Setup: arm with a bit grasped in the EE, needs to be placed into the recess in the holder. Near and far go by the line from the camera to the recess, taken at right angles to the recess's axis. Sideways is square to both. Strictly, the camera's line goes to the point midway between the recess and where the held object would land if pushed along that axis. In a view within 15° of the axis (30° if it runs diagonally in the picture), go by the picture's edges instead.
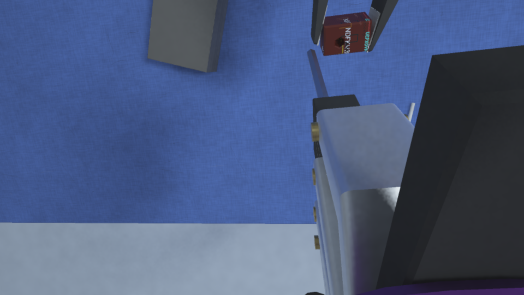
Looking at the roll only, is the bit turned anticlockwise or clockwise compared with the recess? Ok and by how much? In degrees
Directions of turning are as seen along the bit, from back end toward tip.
Hard to tell from this view: somewhere between 16° clockwise and 14° anticlockwise. A closer look or another angle would help.
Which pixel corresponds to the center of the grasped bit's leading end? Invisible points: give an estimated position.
(311, 53)
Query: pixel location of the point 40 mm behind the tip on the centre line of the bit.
(321, 91)
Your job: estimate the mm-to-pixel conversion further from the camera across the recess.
1.7
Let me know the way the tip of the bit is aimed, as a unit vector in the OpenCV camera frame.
[0.01, -0.64, 0.76]
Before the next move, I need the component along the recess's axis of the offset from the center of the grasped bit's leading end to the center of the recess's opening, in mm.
13.9 mm
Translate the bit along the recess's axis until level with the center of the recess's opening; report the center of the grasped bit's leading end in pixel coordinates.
(308, 42)
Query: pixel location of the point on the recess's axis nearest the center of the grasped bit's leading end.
(344, 53)
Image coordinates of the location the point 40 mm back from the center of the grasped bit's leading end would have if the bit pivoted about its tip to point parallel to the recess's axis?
(321, 91)
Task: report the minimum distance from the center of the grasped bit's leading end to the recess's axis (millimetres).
17.5 mm
